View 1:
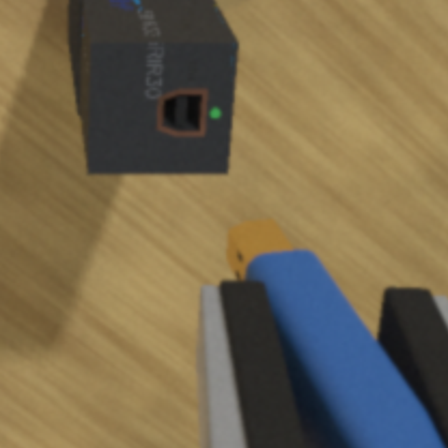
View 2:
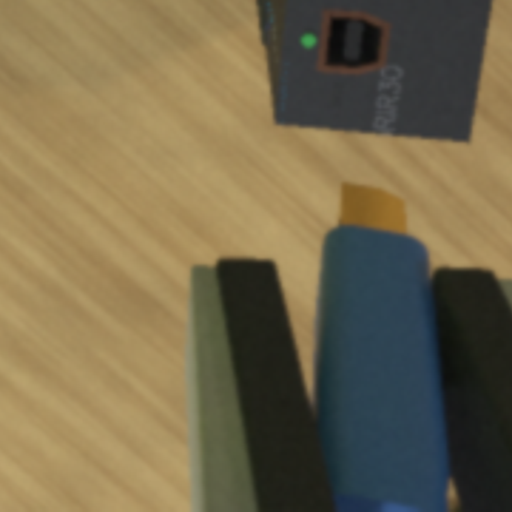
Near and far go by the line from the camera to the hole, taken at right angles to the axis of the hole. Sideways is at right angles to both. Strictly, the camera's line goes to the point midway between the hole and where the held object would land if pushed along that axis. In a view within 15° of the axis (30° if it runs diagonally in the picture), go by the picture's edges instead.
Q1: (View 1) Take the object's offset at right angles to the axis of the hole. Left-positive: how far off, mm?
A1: -3 mm
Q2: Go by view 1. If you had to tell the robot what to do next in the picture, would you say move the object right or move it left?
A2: I'd say move it left.
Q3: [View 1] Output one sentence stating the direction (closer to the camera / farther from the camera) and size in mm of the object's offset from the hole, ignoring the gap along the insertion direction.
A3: The object is 1 mm farther from the camera.
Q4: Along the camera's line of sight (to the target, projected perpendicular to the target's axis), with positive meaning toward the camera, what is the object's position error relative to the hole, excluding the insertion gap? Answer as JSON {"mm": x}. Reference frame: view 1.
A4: {"mm": -1}
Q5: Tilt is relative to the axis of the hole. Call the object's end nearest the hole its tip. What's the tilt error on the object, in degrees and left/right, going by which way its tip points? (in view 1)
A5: 7° left
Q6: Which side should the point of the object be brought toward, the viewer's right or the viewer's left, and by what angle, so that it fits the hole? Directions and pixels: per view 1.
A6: The viewer's right, 7°
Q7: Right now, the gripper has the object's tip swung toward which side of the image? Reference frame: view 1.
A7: Left
